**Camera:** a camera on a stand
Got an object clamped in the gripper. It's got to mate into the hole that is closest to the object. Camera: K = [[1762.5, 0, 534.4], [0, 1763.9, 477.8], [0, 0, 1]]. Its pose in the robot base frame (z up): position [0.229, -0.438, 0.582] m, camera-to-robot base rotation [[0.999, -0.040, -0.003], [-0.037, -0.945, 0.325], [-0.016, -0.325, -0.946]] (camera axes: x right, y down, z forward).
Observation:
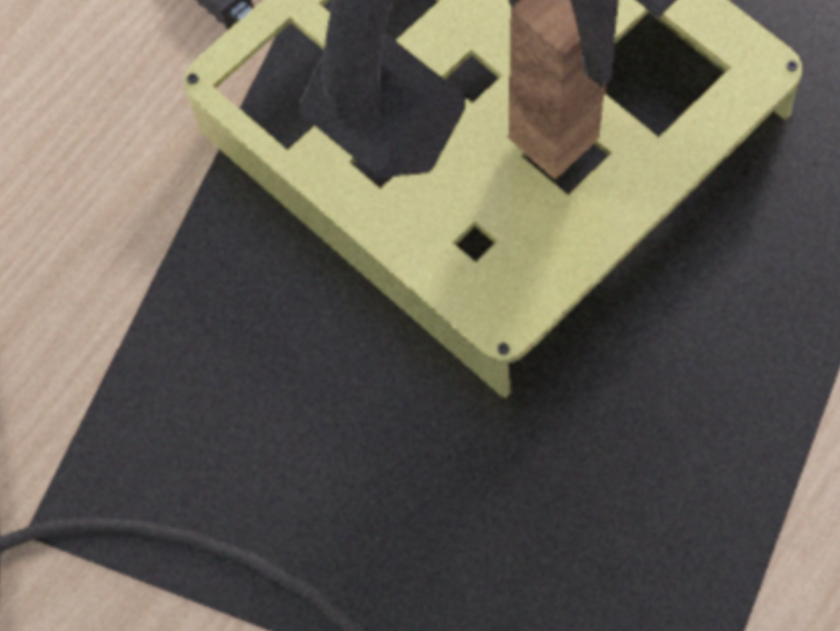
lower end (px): (553, 138)
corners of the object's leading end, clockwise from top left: (507, 138), (552, 97), (599, 137), (554, 179)
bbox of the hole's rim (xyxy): [520, 113, 612, 195]
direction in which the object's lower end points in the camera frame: [-0.02, 0.32, 0.95]
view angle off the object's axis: 30°
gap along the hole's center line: 4.0 mm
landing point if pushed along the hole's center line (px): (553, 143)

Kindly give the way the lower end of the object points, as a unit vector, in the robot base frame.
[-0.04, 0.01, -1.00]

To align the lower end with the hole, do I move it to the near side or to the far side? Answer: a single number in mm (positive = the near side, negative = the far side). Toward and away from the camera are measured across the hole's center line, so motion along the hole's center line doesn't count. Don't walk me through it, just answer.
4.2

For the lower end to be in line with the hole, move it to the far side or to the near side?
near side

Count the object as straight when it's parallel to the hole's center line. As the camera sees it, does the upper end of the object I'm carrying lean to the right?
Yes

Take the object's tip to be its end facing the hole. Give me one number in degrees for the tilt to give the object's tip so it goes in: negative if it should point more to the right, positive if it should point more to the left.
-2°

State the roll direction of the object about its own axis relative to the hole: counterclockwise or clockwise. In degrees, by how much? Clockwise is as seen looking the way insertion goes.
1° clockwise

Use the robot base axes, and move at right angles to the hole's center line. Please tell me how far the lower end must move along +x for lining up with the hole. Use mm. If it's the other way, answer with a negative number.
4.3

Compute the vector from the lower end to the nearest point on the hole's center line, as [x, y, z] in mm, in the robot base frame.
[4.3, -4.4, 0.0]

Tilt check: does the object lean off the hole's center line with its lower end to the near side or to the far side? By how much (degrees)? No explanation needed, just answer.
0°
